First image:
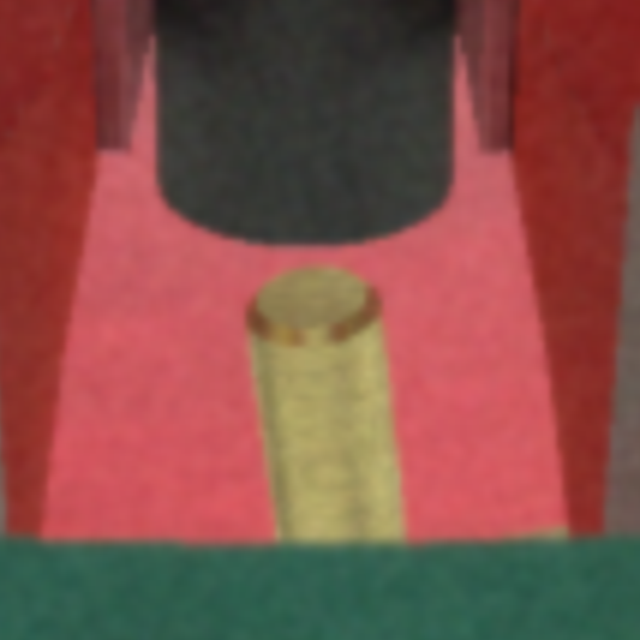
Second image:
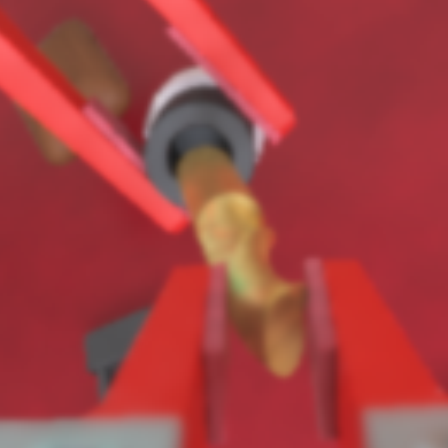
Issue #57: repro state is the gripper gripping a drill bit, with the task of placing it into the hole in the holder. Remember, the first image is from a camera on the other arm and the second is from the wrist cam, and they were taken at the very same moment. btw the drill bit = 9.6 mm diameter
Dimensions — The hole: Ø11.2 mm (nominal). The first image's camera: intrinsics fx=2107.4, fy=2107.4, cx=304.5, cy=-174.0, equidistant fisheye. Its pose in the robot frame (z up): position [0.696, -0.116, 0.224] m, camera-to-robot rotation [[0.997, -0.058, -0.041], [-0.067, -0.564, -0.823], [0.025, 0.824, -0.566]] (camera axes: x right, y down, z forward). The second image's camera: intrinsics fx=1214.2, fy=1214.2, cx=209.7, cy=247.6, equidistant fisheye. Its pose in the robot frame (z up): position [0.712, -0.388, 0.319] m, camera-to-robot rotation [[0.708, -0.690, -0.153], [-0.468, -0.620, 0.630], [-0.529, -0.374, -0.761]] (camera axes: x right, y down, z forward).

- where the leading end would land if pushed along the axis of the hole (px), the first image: (311, 176)
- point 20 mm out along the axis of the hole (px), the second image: (194, 183)
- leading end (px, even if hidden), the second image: (205, 173)
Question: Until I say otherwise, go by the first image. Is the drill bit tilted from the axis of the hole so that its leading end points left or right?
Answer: left
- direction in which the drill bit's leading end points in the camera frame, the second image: [-0.11, -0.28, 0.95]
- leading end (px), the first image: (311, 296)
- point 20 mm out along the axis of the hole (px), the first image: (305, 439)
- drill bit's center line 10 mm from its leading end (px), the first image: (325, 411)
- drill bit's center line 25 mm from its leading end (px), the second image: (223, 210)
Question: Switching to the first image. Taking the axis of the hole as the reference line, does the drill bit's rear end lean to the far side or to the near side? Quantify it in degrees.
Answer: 6° to the far side
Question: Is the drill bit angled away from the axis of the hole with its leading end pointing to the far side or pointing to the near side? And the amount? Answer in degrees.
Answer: 6° to the near side
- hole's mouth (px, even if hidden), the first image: (305, 185)
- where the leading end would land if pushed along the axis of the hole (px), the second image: (206, 162)
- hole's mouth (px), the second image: (199, 157)
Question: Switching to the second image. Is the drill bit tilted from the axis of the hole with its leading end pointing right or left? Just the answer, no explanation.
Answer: left
